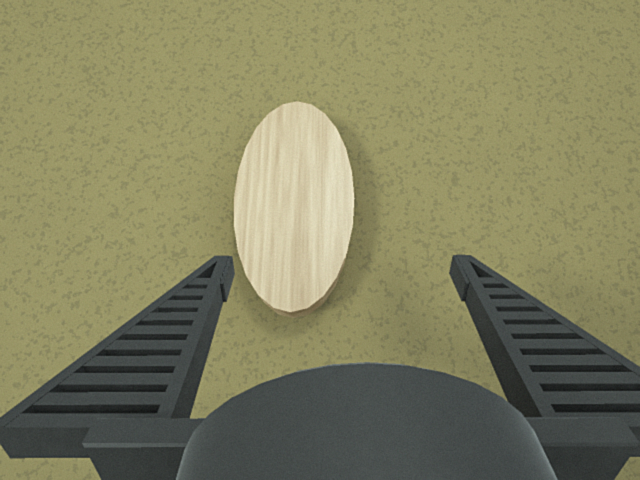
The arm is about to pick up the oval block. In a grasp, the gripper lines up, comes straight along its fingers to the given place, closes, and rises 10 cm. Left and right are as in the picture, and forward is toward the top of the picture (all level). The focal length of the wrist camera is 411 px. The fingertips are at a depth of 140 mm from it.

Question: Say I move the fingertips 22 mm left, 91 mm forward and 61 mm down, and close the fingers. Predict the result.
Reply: The fingers miss it, and close on air.
